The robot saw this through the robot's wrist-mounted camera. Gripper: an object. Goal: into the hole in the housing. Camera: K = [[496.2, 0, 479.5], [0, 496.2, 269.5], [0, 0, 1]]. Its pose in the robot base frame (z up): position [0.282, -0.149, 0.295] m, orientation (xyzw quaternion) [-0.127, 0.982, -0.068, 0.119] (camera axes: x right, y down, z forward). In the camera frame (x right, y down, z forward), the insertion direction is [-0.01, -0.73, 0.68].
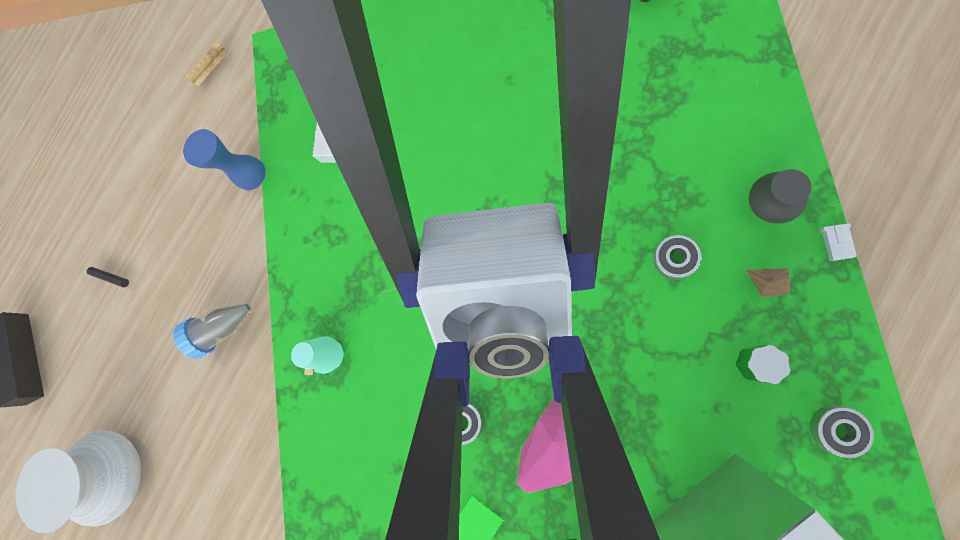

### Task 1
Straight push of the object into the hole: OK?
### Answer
No. Move the object 7.7 mm to the left and 1.3 mm nearer to the camera. Then guide it straight in.

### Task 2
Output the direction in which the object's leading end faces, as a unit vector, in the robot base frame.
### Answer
[0.35, -0.77, -0.53]

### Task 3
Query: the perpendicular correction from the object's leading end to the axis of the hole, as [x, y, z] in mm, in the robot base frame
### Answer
[7.2, 1.6, 2.5]

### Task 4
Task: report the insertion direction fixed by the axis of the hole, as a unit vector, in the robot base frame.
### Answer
[0.35, -0.77, -0.53]

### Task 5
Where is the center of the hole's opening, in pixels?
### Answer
[482, 327]

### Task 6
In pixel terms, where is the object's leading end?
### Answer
[507, 330]

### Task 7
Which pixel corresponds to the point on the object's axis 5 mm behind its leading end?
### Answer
[508, 343]

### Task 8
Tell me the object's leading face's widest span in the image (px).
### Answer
78

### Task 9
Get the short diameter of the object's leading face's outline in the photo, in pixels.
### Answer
46

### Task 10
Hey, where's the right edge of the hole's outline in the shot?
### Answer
[521, 325]

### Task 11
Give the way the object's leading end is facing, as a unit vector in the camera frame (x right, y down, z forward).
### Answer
[-0.01, -0.73, 0.68]

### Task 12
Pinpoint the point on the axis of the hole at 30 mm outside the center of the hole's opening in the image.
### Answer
[483, 418]

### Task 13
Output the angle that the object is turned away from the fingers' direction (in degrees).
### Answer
12

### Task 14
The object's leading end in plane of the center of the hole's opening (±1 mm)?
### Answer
Yes

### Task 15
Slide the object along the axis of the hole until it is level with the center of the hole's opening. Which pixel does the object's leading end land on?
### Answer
[507, 329]

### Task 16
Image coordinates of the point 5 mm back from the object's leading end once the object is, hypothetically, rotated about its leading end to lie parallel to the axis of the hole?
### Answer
[508, 343]
